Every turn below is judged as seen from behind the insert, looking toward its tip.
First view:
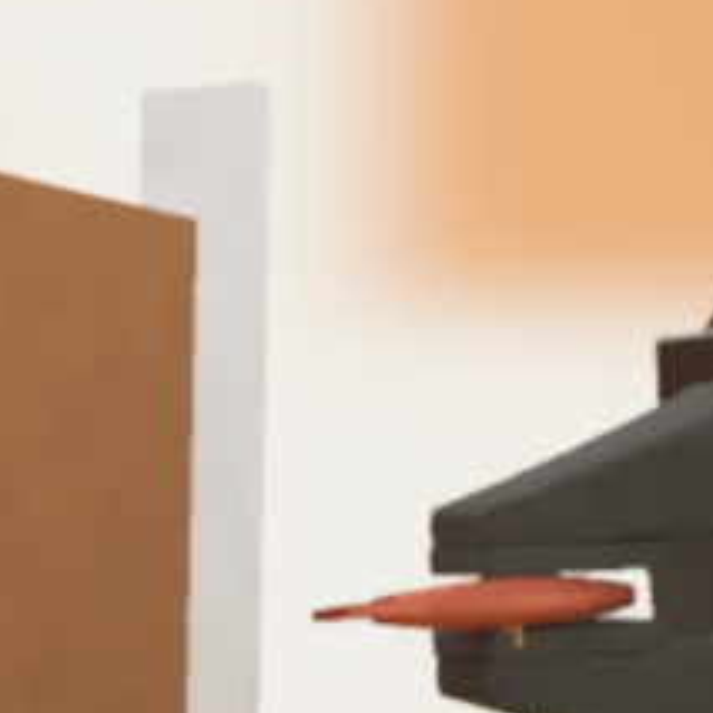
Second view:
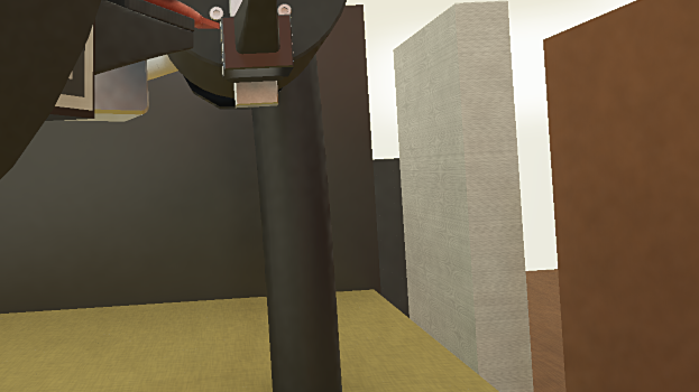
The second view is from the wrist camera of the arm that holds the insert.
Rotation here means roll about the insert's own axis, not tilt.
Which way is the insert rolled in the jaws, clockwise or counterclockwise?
clockwise

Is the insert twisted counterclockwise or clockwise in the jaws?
clockwise
